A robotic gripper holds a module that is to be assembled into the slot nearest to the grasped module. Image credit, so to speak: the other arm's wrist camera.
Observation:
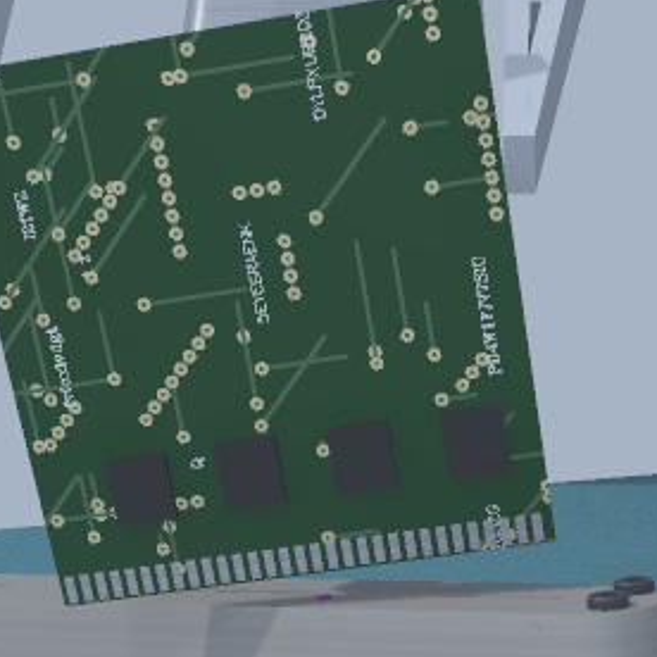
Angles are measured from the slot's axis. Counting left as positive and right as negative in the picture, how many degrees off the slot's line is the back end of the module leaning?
5.5°

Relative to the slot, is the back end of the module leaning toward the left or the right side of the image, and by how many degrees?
Toward the left side, 5.5 degrees

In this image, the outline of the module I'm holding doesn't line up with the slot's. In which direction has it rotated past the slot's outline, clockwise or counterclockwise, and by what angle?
Counterclockwise, 22.4°.

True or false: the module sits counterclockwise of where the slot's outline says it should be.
True.

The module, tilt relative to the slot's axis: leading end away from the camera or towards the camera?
Away

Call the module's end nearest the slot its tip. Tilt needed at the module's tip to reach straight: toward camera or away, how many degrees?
Toward, 8.7°

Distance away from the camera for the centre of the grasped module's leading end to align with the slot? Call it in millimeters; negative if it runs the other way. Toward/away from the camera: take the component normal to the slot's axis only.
7

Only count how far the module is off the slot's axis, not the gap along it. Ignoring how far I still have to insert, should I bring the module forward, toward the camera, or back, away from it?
I should bring it back.

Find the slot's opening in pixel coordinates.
[338, 593]

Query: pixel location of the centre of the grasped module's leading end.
[307, 572]

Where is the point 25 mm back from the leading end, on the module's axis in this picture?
[270, 381]

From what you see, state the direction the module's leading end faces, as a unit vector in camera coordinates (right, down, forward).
[0.16, 0.93, 0.33]

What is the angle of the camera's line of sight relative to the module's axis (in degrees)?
71.7

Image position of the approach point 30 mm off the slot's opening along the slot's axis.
[319, 363]

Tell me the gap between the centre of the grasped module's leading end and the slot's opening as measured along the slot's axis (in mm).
4

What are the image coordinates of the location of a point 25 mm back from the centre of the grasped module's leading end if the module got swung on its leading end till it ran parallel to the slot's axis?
[289, 375]

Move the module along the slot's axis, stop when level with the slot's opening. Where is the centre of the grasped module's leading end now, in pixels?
[310, 605]
